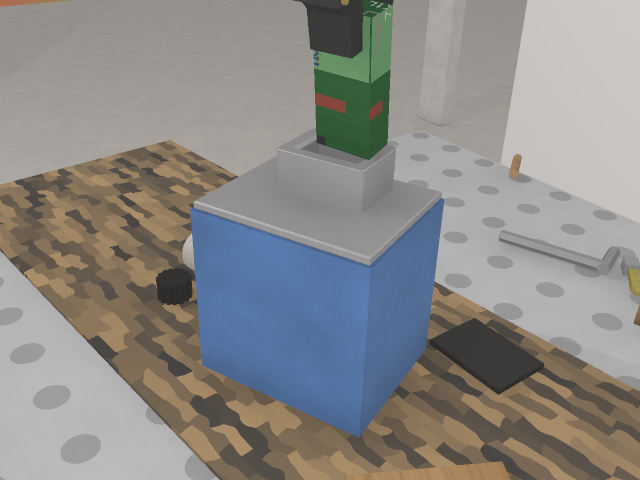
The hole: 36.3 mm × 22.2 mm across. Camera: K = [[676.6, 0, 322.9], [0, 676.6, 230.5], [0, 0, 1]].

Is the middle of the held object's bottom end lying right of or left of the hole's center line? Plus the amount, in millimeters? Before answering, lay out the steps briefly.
Bottom at (351, 143), hole at (337, 147)
Gap along the axis ≈ 2.5 mm
Pushed straight in, it lands at (351, 148)
Its miss has a component of 14.6 px right
Scale that way ≈ 1.84 px/mm
Offset = 14.6 / 1.84 = 7.9 mm
Answer: 7.9 mm right

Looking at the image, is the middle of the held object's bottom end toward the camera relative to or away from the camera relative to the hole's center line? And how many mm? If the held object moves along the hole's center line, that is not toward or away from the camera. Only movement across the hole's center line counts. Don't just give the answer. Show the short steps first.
Bottom at (351, 143), hole at (337, 147)
Gap along the axis ≈ 2.5 mm
Pushed straight in, it lands at (351, 148)
Its miss has a component of 0.3 px away from the camera
Scale that way ≈ 0.69 px/mm
Offset = 0.3 / 0.69 = 0.4 mm
Answer: 0.4 mm away

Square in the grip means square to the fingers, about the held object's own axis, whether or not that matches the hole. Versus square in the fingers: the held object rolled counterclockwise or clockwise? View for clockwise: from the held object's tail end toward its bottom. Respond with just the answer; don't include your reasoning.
Clockwise

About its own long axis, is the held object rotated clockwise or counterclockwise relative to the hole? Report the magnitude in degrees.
3 degrees clockwise

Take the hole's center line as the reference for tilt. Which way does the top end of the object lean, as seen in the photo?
Left

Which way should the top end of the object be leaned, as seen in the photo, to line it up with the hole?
Right

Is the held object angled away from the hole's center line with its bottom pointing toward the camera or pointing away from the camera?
Away

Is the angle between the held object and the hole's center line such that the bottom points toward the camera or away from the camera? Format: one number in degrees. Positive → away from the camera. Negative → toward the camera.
+9

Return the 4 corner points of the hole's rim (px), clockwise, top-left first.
(297, 146), (319, 134), (376, 148), (356, 161)

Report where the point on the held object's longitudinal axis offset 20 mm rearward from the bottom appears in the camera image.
(352, 110)

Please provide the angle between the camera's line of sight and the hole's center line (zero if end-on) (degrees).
68

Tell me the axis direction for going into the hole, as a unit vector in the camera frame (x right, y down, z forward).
[-0.03, 0.88, 0.48]

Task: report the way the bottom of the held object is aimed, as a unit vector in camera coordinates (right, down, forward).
[0.02, 0.79, 0.62]
